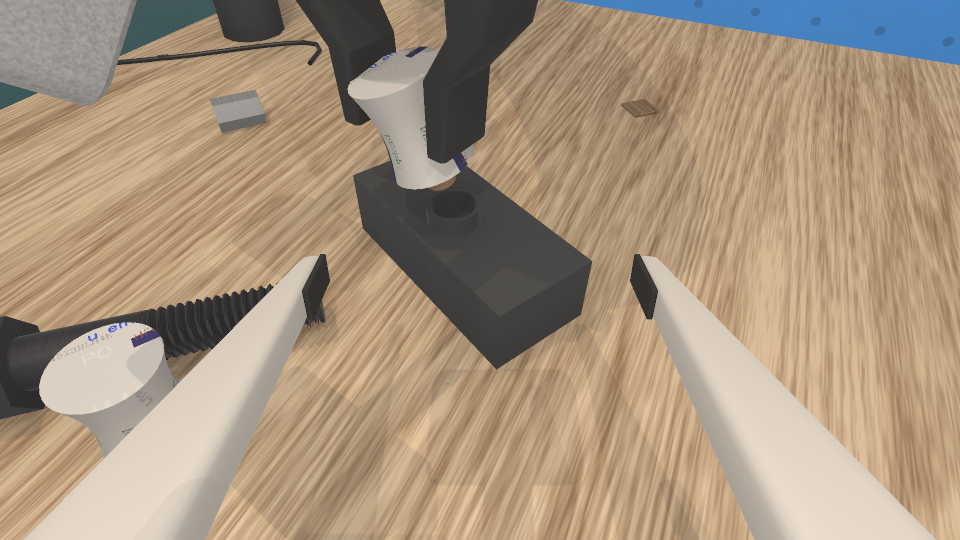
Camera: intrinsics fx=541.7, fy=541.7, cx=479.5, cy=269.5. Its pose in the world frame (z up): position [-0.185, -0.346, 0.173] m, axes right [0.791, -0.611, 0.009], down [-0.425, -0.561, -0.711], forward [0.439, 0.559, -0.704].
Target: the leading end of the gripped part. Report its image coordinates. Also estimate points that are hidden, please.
(442, 181)
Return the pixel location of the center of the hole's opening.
(453, 203)
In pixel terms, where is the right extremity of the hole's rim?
(476, 202)
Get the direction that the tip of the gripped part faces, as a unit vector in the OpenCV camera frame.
[0.31, 0.67, 0.67]
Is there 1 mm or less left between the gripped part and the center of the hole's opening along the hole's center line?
No
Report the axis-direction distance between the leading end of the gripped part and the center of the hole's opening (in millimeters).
13.4 mm
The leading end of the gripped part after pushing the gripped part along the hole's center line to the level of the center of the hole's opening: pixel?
(443, 209)
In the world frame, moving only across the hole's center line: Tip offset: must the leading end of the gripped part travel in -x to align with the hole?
No
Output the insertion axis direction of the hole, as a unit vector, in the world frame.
[0.00, 0.00, -1.00]
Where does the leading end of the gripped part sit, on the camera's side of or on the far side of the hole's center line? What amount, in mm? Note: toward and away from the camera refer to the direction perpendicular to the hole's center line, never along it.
Camera's side, 3.8 mm
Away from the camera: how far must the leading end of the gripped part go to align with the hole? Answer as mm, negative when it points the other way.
3.8
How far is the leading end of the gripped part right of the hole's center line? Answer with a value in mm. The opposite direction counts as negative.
-3.8
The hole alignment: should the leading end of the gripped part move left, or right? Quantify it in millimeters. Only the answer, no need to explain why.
Right, 3.8 mm
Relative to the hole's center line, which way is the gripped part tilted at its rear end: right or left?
Left
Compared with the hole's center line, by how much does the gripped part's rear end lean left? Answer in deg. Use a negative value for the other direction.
18
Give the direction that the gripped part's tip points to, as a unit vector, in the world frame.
[0.25, -0.19, -0.95]
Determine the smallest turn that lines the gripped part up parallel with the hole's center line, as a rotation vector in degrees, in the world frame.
[11, 15, 0]
